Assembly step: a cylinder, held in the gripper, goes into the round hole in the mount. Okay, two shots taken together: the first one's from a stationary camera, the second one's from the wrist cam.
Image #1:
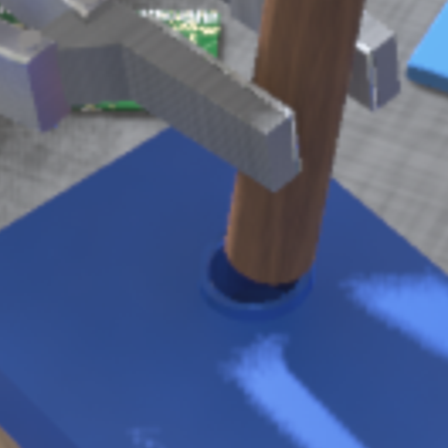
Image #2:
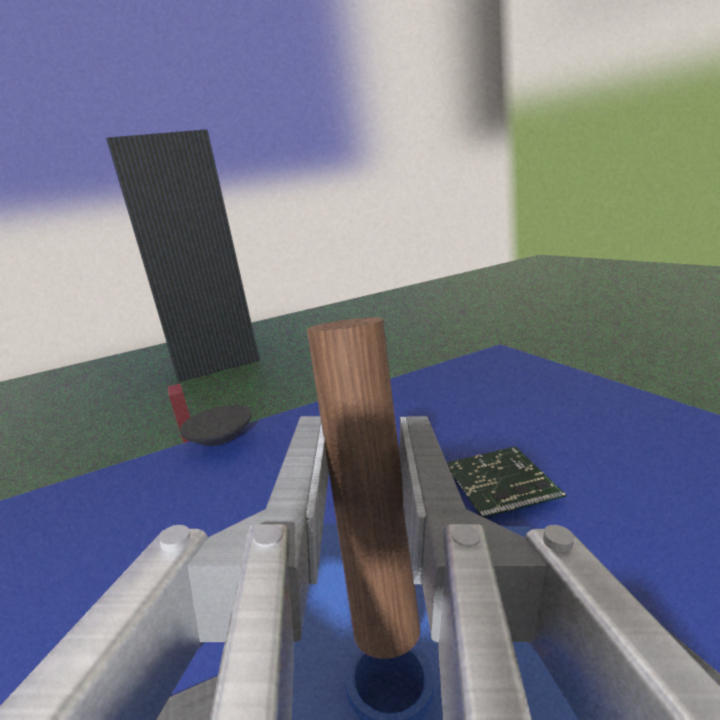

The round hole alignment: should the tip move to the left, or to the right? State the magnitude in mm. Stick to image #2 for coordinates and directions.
0 mm
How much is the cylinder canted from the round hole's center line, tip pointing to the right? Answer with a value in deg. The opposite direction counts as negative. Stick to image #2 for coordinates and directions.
4.6
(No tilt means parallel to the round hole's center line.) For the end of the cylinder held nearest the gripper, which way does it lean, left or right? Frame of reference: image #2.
left
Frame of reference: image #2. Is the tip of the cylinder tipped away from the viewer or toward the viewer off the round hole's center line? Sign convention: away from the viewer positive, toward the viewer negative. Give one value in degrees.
-8.7
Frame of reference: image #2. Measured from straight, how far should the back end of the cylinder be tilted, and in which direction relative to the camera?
8.7°, toward the camera
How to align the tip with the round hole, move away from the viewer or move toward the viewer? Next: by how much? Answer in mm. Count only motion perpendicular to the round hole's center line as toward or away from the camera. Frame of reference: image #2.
Toward, 5 mm
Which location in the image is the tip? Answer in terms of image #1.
[270, 247]
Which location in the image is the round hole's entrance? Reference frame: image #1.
[255, 266]
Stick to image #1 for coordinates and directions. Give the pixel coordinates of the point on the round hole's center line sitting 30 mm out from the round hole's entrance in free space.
[246, 164]
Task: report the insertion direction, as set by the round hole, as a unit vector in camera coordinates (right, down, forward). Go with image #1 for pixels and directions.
[0.07, 0.72, 0.69]
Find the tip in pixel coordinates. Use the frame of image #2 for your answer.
[386, 630]
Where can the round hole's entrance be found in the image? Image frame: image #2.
[389, 674]
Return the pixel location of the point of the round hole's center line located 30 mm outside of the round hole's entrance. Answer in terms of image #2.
[385, 587]
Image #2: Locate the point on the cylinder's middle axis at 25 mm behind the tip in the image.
[375, 547]
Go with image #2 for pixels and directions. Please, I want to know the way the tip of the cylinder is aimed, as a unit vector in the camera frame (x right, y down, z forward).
[0.13, 0.97, 0.19]
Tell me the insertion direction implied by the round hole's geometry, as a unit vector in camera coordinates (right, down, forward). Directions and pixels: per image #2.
[0.05, 0.94, 0.34]
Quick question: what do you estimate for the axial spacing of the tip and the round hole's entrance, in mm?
10 mm
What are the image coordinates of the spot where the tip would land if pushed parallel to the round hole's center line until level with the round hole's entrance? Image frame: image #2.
[387, 656]
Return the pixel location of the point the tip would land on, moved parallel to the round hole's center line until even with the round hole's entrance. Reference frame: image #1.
[273, 279]
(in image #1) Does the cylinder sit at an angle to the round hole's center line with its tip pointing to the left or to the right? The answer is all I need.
Left
